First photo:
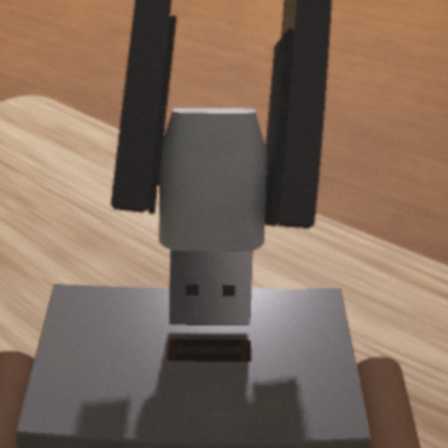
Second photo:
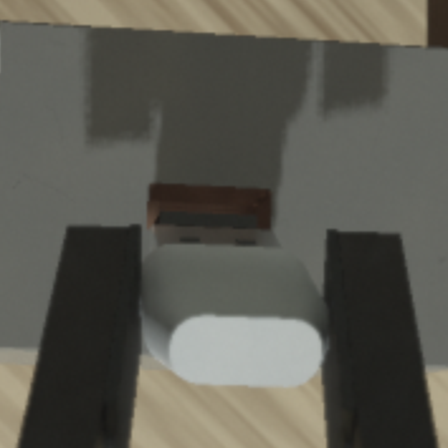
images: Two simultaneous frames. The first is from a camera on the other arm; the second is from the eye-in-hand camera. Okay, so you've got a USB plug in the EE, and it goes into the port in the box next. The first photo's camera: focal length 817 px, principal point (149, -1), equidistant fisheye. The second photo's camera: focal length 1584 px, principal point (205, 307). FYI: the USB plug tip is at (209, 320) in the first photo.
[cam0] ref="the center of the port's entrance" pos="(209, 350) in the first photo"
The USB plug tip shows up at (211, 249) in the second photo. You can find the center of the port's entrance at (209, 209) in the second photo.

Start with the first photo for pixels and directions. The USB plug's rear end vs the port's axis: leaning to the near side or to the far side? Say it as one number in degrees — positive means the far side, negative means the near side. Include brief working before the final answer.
If it were straight, the USB plug would be seen about 48° from end-on
It's seen about 69° from end-on
Its rear end leans 69 - 48 = 21° to the far side, so its tip points to the near side
Answer: 21

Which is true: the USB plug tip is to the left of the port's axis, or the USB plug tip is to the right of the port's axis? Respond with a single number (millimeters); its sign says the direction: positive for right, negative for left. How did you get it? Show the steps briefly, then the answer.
Tip at (209, 320), port at (209, 350)
Gap along the axis ≈ 2.2 mm
Pushed straight in, it lands at (208, 331)
Its miss has a component of 1.3 px left
Scale that way ≈ 6.78 px/mm
Offset = 1.3 / 6.78 = 0.2 mm
Answer: -0.2

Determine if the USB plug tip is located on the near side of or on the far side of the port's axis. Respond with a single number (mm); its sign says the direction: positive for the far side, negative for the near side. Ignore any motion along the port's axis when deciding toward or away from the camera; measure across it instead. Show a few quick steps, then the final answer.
Tip at (209, 320), port at (209, 350)
Gap along the axis ≈ 2.2 mm
Pushed straight in, it lands at (208, 331)
Its miss has a component of 19.0 px to the far side
Scale that way ≈ 4.52 px/mm
Offset = 19.0 / 4.52 = 4.2 mm
Answer: 4.2

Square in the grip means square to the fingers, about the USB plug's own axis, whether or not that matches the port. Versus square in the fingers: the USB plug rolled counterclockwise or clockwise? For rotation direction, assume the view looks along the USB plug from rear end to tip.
clockwise

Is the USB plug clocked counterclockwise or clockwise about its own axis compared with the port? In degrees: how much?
0°
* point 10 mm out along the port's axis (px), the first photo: (211, 300)
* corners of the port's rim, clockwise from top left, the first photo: (167, 338), (251, 339), (252, 362), (166, 361)
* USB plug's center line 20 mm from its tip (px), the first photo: (212, 192)
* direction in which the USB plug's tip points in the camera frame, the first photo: [-0.01, 1.00, -0.03]
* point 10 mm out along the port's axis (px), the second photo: (220, 194)
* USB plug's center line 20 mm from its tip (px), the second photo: (231, 308)
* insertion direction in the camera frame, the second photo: [-0.10, 0.08, 0.99]
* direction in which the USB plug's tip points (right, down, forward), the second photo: [-0.08, -0.29, 0.95]
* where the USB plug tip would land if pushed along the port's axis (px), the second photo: (209, 251)
